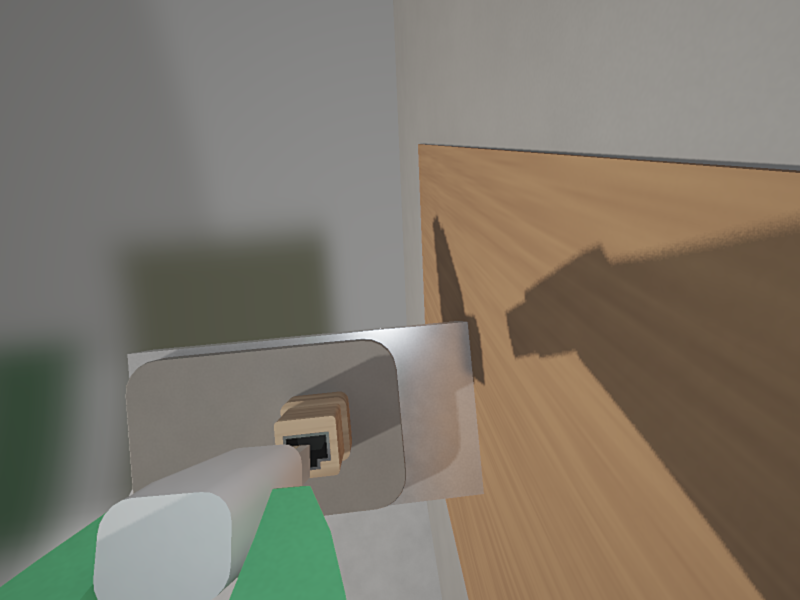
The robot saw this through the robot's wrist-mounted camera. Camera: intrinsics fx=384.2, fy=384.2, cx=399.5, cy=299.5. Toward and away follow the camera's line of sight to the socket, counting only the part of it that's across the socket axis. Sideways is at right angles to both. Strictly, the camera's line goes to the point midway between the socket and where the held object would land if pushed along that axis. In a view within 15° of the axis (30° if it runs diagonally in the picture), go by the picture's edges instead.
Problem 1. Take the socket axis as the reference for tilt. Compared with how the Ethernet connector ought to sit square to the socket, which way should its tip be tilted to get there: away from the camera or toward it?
Toward it

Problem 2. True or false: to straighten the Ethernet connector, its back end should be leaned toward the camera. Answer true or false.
false

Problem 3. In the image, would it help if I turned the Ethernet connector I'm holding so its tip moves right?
No

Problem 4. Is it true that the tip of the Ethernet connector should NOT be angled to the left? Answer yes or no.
no

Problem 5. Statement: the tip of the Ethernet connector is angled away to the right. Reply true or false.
true

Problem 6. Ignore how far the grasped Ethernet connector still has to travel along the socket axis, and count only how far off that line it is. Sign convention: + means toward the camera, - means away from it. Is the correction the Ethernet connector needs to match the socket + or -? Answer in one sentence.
The correction is -.
